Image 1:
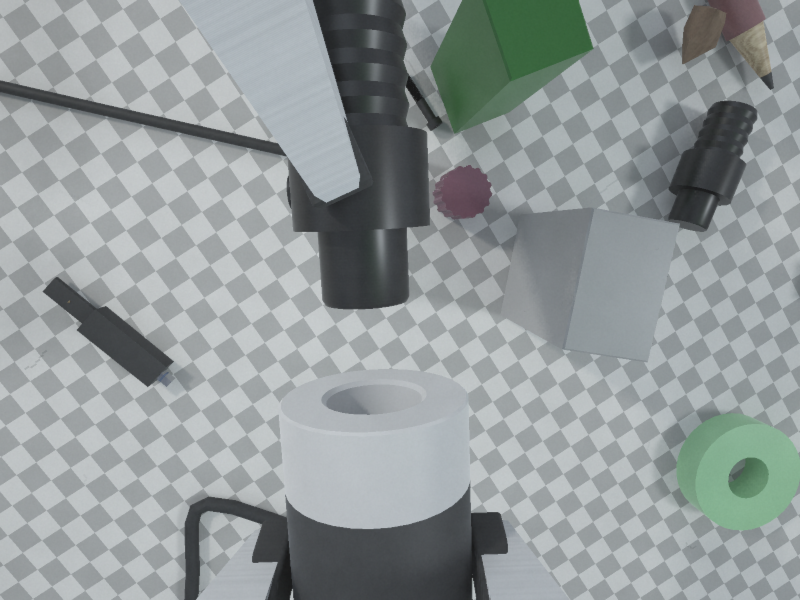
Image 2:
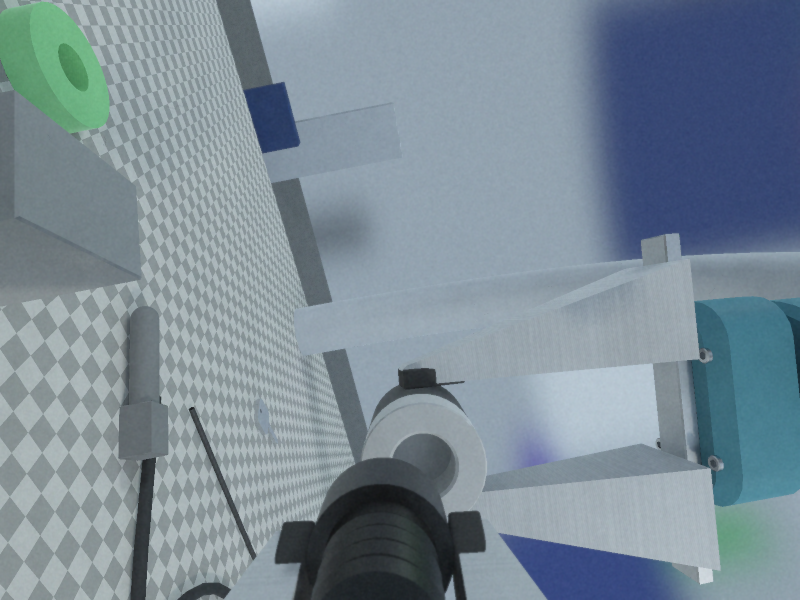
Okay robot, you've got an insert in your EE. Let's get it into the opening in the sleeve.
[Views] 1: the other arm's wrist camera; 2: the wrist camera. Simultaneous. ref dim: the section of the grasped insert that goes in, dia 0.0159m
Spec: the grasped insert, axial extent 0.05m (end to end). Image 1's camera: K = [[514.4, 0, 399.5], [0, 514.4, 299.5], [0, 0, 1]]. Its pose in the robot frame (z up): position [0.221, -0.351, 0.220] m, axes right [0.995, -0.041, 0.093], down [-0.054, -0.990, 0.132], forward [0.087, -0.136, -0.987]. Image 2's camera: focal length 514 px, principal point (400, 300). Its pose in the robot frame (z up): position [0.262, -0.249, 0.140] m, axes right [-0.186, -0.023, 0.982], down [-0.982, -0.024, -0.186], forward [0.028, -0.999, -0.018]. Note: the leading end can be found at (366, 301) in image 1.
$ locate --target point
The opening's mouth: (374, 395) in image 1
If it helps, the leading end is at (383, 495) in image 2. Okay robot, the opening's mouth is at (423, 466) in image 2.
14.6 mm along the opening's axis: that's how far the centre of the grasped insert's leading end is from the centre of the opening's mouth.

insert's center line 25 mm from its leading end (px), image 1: (358, 160)
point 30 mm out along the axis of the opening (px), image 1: (365, 215)
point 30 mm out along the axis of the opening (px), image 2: (429, 513)
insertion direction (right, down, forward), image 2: [0.01, 0.03, 1.00]
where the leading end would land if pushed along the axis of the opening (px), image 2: (386, 474)
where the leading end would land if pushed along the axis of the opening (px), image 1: (370, 378)
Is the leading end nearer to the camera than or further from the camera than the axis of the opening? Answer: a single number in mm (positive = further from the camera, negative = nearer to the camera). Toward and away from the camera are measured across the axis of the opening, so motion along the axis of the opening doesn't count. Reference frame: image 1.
9.5
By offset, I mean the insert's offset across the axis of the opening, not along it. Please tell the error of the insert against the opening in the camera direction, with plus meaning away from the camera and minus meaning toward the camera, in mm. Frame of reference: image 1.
+9.5 mm
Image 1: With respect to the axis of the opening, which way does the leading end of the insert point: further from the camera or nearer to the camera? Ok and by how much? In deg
1° further
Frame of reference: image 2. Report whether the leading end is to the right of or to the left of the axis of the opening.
left
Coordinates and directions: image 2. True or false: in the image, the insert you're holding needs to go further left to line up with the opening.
False
